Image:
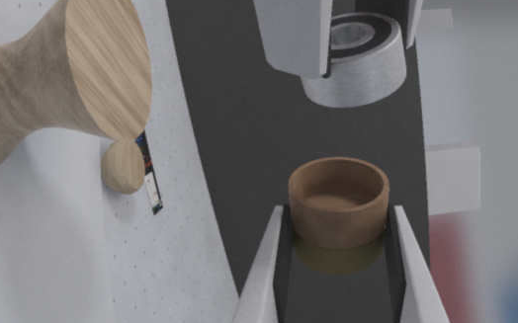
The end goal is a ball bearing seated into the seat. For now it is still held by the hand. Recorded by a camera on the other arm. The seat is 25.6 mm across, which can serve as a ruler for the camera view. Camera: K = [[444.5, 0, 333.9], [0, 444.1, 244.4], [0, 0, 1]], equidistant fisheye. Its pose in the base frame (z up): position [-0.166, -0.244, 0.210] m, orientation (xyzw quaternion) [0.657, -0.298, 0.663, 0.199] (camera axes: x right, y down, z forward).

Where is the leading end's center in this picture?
(354, 76)
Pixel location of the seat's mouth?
(338, 182)
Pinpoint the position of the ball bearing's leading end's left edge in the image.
(304, 85)
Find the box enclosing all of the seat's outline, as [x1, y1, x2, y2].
[293, 159, 383, 208]
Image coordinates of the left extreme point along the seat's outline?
(293, 181)
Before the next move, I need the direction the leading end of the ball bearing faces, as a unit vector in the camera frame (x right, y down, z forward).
[0.21, 0.58, 0.78]
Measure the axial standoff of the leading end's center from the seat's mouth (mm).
32.9 mm
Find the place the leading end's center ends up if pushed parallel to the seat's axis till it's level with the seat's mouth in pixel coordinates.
(351, 190)
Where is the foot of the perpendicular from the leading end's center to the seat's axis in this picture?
(339, 71)
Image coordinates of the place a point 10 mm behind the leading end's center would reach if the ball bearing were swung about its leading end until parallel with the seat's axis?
(355, 36)
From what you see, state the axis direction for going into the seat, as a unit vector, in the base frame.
[0.00, -0.99, -0.13]
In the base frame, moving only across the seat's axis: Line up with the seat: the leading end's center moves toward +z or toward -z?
-z
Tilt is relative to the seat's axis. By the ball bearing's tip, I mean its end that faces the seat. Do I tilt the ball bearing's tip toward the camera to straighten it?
Yes.
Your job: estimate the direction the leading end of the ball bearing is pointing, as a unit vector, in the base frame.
[0.20, -0.98, 0.10]
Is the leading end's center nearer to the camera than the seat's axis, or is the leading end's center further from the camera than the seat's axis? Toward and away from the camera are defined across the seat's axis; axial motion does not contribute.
nearer
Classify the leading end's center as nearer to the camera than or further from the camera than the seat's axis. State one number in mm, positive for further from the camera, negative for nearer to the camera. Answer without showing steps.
-4.0
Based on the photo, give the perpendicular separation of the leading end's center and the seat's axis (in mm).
5.4 mm
